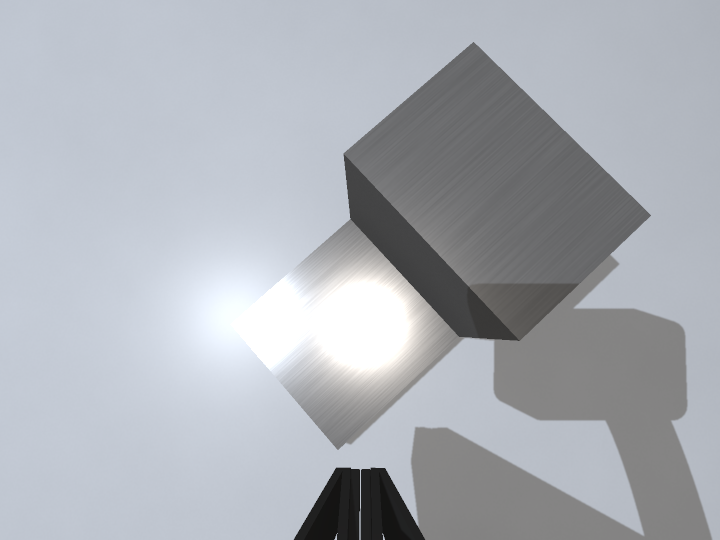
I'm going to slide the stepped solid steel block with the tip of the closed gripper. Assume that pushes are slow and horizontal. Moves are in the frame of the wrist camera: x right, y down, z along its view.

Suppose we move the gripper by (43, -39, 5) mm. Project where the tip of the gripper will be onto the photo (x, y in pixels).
(556, 298)

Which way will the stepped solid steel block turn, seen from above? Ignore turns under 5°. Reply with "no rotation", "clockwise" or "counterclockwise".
counterclockwise
